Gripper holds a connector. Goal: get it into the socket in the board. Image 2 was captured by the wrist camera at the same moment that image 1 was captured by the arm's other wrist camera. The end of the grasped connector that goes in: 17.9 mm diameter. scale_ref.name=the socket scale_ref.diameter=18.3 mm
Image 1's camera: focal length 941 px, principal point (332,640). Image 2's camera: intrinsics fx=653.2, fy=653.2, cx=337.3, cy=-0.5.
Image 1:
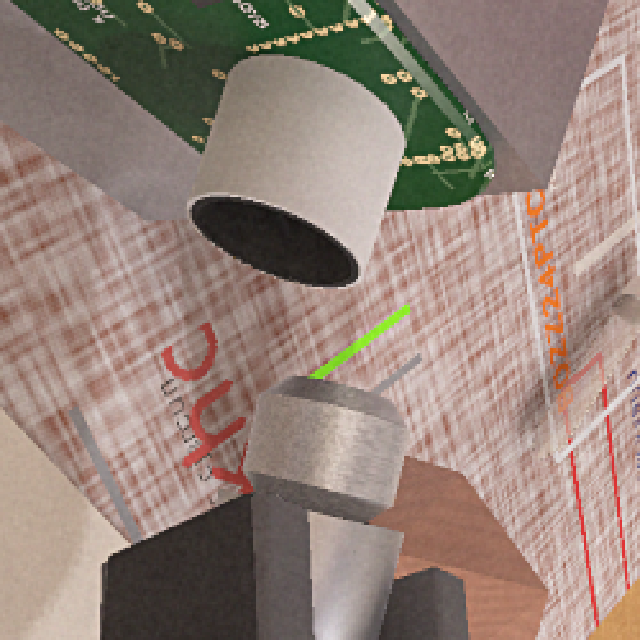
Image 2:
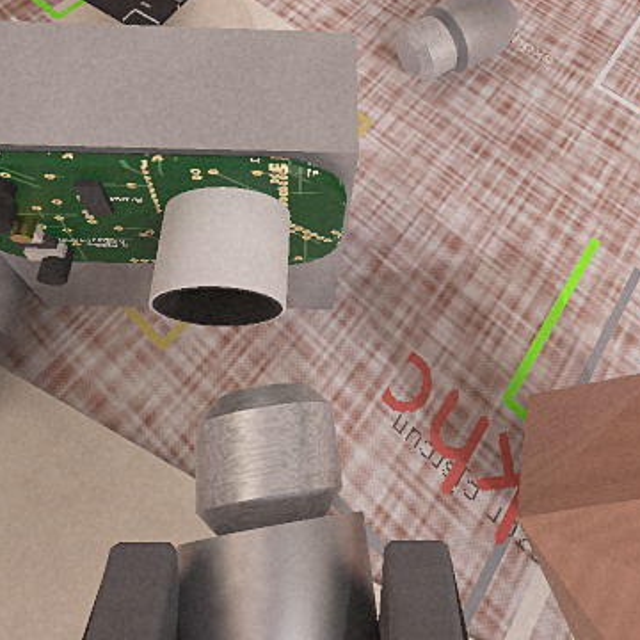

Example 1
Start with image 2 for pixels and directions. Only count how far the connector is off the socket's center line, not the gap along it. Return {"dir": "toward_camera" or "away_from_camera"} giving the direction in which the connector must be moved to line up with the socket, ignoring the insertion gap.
{"dir": "away_from_camera"}
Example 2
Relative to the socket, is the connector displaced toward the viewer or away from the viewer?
Toward the viewer
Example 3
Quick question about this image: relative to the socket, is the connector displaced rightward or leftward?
It's displaced rightward.
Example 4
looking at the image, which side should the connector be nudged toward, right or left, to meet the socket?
left
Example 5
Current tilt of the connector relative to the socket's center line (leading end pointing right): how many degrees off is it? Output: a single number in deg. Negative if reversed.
-8
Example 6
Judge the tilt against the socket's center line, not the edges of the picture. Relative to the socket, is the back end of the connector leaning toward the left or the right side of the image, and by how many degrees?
Toward the right side, 8 degrees
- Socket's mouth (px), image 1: (275,244)
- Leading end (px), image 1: (340,390)
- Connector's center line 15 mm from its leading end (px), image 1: (310,519)
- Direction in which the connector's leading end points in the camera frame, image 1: [0.23, -0.96, -0.14]
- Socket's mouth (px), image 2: (217,307)
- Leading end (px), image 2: (263,394)
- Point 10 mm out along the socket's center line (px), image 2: (209,380)
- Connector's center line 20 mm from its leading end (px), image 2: (276,595)
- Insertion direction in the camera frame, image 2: [0.00, -0.75, 0.66]
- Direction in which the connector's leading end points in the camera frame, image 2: [-0.14, -0.76, 0.63]
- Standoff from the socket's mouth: 13 mm
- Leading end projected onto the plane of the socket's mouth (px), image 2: (270,290)
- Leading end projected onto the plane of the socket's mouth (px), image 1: (376,279)
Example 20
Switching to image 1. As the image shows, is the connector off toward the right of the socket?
Yes
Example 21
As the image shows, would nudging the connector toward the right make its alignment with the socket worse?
Yes
